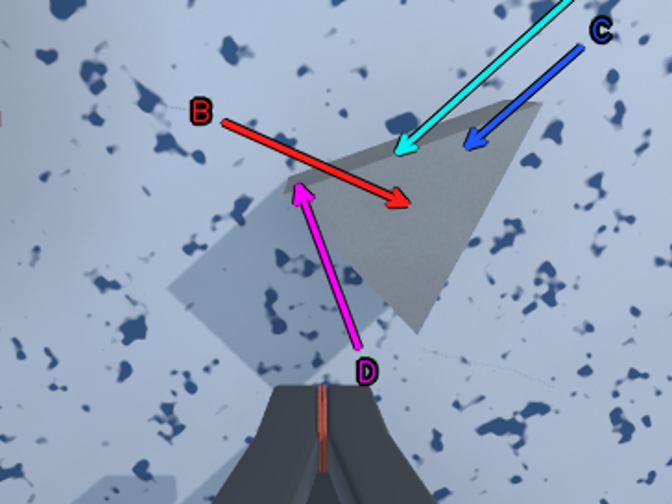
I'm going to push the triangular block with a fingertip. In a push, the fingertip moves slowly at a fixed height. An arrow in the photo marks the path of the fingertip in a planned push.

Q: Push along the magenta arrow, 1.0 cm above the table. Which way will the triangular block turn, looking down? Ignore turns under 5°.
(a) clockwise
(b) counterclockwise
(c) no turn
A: a
